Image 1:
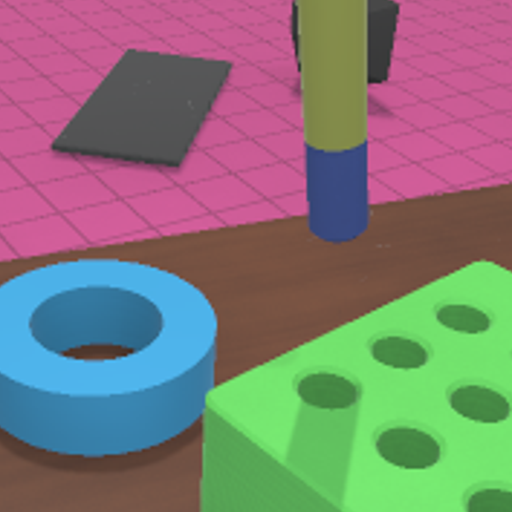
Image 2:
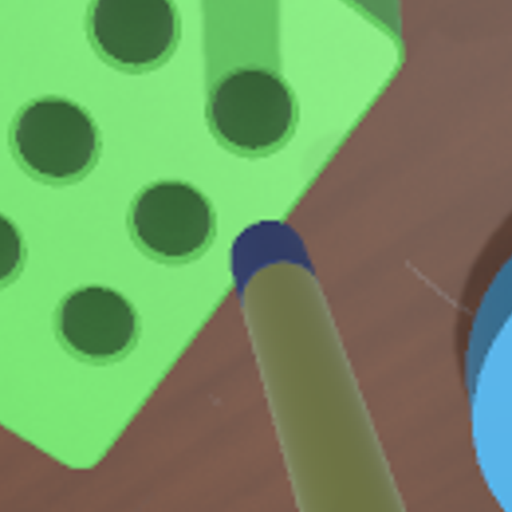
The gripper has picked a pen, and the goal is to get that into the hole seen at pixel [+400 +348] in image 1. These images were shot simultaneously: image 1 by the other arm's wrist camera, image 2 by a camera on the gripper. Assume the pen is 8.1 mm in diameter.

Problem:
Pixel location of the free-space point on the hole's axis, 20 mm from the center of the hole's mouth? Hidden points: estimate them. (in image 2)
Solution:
[161, 298]
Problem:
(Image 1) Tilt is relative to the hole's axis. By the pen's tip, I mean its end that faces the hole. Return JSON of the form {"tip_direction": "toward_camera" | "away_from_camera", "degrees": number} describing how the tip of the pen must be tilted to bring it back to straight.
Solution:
{"tip_direction": "toward_camera", "degrees": 5}
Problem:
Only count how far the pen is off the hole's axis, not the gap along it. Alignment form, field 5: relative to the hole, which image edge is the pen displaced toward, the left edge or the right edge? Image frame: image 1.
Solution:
Left edge
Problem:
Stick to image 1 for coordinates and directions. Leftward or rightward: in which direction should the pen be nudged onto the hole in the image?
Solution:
Rightward
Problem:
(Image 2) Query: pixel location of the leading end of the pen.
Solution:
[267, 255]
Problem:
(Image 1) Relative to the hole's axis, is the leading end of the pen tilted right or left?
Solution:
right
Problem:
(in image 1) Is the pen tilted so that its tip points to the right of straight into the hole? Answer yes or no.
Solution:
yes
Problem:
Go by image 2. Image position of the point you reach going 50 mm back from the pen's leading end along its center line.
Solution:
[330, 447]
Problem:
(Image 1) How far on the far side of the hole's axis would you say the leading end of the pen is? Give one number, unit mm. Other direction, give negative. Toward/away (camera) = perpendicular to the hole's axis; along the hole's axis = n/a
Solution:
-5
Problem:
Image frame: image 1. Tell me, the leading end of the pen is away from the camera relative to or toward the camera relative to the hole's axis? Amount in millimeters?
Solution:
toward, 5 mm
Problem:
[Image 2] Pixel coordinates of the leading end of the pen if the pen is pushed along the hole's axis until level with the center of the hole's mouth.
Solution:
[270, 175]
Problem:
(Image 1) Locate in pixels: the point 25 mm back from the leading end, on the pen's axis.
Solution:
[333, 53]
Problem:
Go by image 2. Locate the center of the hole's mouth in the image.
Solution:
[171, 222]
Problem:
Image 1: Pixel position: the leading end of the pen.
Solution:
[338, 230]
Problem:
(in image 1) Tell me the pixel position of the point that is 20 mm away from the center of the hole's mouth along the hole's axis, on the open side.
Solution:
[421, 234]
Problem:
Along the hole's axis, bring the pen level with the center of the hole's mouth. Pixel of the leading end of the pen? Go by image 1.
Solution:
[321, 356]
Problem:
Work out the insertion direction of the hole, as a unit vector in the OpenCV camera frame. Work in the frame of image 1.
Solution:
[-0.07, 0.78, 0.62]
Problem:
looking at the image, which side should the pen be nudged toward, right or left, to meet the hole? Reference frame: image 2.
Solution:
left
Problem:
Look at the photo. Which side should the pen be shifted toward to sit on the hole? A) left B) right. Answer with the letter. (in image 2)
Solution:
A
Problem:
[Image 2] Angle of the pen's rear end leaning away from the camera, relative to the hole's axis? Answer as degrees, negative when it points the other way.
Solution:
-6
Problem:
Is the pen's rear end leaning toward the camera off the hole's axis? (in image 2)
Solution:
yes
